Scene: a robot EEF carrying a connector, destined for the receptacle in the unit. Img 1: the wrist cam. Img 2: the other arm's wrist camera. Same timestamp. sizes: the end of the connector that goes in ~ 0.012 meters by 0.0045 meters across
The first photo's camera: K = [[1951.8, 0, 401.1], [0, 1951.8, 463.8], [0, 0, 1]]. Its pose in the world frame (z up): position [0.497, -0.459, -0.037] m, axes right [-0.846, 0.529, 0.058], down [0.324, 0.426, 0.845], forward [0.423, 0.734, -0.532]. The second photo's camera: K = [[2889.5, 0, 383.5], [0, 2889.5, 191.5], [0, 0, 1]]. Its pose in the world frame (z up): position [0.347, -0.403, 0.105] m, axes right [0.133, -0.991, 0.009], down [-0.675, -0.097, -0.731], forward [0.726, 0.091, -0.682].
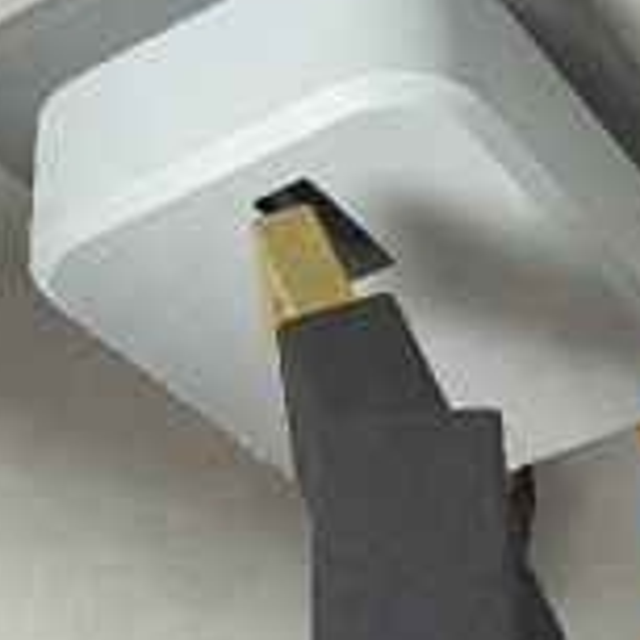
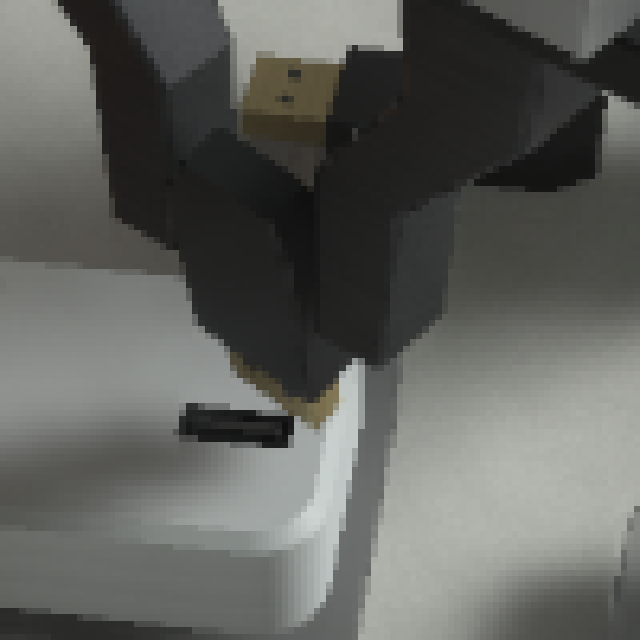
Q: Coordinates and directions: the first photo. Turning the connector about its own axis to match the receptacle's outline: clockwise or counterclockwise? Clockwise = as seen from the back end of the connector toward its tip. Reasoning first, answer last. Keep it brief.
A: Across its tip, its midline runs from [258, 279] to [317, 263]
Matched to the receptacle, that would run from [264, 290] to [312, 252]
So it's rolled about 31° clockwise
=> Counterclockwise

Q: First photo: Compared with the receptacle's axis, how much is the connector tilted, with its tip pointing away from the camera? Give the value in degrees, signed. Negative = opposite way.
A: +9

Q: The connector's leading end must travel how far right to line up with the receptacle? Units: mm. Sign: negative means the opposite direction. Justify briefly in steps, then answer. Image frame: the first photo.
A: Tip at [288, 271], receptacle at [325, 233]
Gap along the axis ≈ 7.4 mm
Pushed straight in, it lands at [285, 191]
Its miss has a component of 38.7 px left
Scale that way ≈ 13.34 px/mm
Offset = 38.7 / 13.34 = 2.9 mm
=> +2.9

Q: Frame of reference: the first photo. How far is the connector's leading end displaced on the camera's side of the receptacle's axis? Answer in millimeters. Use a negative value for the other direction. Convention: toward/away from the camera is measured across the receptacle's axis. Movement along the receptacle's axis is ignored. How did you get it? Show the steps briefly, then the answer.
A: The first photo: tip at [288, 271], receptacle at [325, 233]
The second photo: tip at [286, 387], receptacle at [236, 426]
Let g be the gap along the axis, d the offset away from the first photo's camera, and s the offset to the right in the first photo
s ≈ -2.9 mm
In the first photo it looks 2.6 mm out along the axis: 0.78 g + 0.63 d + 0.01 s = 2.6
In the second photo it looks 5.6 mm across the axis (right is positive): -0.72 d - 0.7 s = 5.6
Solving: g = 7.4 mm, d = -5.0 mm
=> +5.0

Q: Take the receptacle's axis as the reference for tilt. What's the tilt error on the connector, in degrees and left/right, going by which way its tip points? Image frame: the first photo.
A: 16° left

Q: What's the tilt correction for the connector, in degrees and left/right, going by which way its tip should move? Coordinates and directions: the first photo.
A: 16° right

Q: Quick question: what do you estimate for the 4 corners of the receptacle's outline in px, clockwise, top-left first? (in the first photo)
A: [249, 202], [306, 175], [398, 262], [343, 287]

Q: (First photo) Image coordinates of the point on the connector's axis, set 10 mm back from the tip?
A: [331, 365]

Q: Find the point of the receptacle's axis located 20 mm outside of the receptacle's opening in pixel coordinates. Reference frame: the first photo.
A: [336, 454]

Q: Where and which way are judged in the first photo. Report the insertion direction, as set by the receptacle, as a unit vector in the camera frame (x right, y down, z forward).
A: [-0.06, -0.84, 0.53]

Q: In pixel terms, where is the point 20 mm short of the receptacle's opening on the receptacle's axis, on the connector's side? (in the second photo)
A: [231, 298]

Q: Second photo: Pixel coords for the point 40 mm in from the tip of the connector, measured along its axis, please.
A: [251, 211]

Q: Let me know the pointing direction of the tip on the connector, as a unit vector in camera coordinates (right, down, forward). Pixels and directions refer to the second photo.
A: [0.05, 0.48, 0.87]

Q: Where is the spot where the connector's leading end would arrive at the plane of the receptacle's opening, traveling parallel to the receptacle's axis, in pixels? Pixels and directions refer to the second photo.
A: [287, 433]

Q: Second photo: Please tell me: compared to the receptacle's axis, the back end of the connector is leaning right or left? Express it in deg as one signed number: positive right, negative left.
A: -5

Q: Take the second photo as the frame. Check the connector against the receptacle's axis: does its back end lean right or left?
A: Left

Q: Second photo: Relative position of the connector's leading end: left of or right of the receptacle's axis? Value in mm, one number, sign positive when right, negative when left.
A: +5.6
